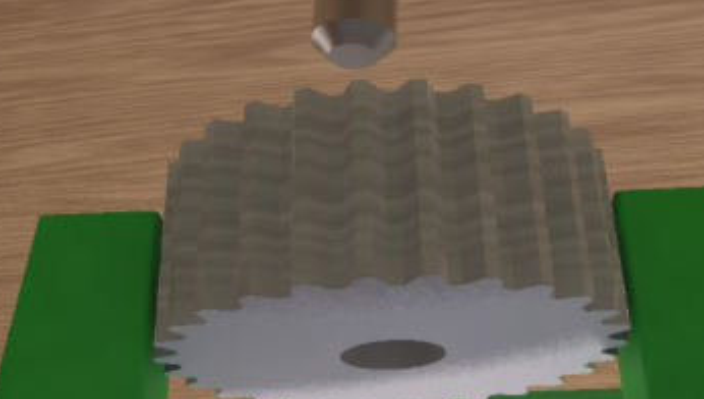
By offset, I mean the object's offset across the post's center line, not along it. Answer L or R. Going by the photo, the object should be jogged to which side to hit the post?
L
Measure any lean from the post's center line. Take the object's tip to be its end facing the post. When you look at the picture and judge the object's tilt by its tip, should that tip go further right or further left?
The tip should go further right.
